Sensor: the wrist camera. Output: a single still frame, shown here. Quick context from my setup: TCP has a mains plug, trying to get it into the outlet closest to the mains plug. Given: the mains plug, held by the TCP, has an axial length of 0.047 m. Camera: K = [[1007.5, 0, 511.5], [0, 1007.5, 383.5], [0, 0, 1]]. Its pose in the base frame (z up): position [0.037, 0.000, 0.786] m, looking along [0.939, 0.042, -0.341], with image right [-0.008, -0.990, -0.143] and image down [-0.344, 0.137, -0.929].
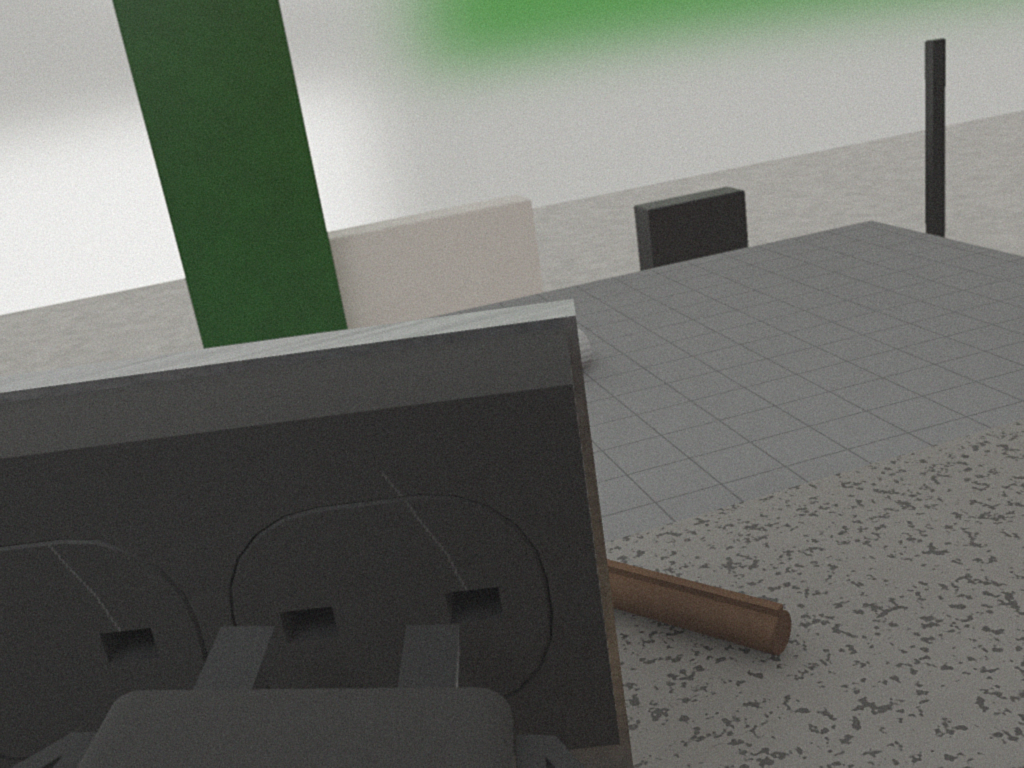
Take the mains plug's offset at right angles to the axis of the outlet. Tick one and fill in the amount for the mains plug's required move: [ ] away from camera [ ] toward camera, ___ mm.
Away from camera, 2.0 mm

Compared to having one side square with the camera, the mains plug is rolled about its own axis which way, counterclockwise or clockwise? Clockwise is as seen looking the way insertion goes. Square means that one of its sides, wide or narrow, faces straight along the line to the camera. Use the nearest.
counterclockwise

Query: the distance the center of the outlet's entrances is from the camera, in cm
13.6 cm

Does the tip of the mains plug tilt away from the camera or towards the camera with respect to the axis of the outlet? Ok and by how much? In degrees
away, 1.9 deg

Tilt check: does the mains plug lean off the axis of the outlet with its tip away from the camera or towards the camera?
away

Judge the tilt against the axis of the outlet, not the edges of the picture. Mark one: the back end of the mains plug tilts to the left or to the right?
right

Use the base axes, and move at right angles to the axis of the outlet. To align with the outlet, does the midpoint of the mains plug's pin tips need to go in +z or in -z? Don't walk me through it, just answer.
-z

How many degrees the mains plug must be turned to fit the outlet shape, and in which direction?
8.6° counterclockwise

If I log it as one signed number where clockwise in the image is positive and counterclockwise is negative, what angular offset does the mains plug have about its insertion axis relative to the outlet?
8.6°

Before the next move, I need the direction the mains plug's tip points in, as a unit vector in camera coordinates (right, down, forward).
[-0.02, -0.32, 0.95]

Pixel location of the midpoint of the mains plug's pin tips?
(342, 637)

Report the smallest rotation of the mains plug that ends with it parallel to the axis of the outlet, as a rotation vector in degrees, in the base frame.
[0, -1, -2]

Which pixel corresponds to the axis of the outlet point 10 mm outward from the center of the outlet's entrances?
(381, 661)

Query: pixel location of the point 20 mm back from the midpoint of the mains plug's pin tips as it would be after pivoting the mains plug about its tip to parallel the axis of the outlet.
(308, 751)

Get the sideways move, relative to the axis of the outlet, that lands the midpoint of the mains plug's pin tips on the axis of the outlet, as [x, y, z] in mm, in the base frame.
[-0.1, -4.1, -3.9]

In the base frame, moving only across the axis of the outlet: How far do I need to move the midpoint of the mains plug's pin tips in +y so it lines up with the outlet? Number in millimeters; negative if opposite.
-4.1

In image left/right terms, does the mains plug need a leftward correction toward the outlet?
No

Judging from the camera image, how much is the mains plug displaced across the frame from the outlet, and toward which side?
5.3 mm toward the left

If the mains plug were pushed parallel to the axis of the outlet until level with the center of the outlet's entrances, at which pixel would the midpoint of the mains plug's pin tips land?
(355, 593)

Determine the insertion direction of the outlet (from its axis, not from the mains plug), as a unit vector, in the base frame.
[1.00, -0.02, 0.00]

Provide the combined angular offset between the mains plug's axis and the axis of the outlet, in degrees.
2.6 deg
